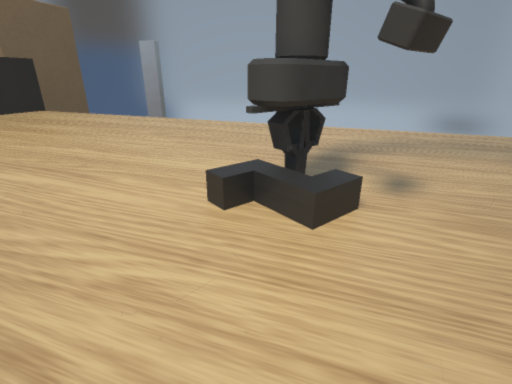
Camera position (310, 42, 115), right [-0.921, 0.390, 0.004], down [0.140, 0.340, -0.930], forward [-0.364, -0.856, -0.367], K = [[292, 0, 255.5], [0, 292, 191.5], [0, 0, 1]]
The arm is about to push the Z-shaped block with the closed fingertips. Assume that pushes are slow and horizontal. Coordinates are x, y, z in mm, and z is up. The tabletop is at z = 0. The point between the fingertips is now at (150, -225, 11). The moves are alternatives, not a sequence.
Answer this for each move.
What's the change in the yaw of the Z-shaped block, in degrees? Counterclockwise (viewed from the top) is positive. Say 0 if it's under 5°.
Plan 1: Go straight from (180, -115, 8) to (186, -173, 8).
0
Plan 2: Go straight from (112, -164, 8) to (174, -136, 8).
-39
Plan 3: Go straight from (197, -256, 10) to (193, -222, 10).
0
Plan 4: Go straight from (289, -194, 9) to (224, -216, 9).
-18
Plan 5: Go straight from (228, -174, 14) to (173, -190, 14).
0
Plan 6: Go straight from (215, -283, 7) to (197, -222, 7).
0
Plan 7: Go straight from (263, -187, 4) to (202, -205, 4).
-28
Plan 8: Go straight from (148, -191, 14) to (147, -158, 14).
-15
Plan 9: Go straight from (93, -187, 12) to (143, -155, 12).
-17
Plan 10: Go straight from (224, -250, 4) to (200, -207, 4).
0
